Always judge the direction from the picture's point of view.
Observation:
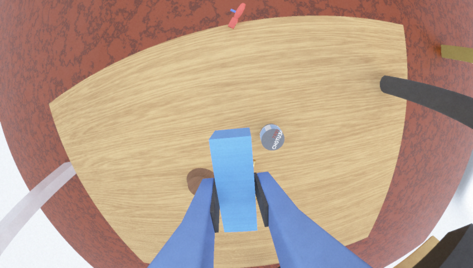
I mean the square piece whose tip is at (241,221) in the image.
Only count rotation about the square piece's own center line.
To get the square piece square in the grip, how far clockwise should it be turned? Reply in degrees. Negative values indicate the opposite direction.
-5
